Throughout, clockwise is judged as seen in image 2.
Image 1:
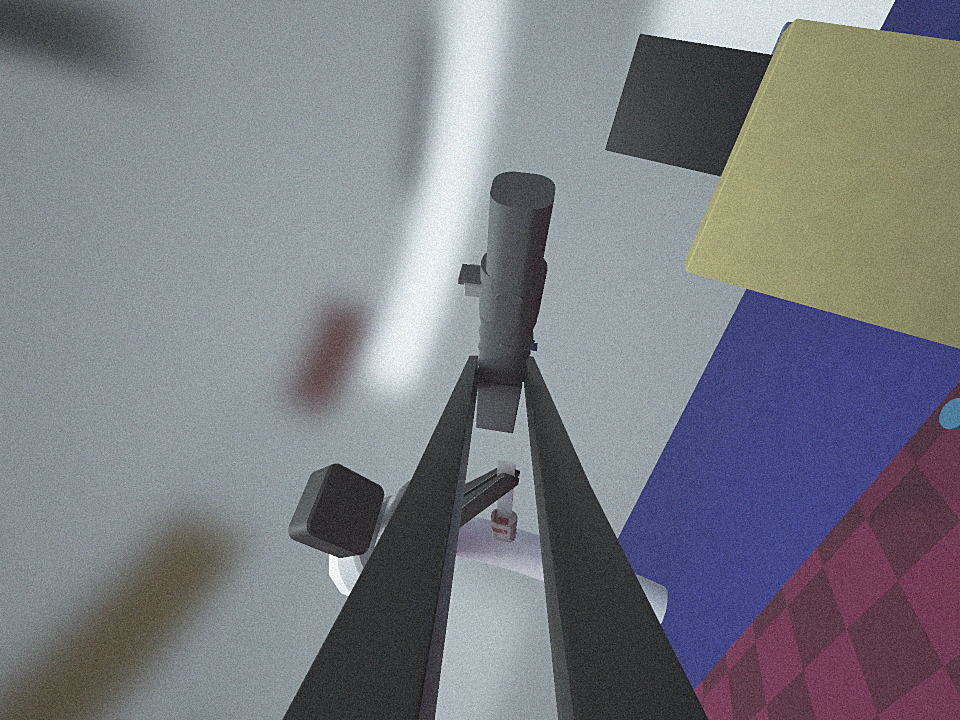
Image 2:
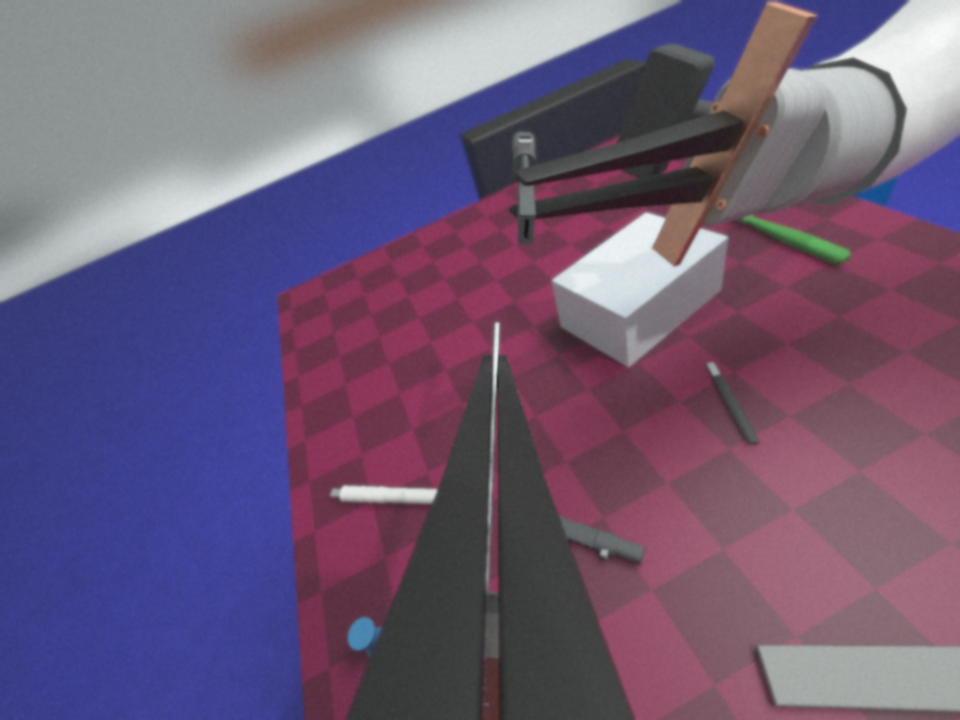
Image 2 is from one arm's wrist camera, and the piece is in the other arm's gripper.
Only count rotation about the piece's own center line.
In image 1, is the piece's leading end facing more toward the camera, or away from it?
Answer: away

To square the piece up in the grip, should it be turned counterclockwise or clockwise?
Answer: clockwise
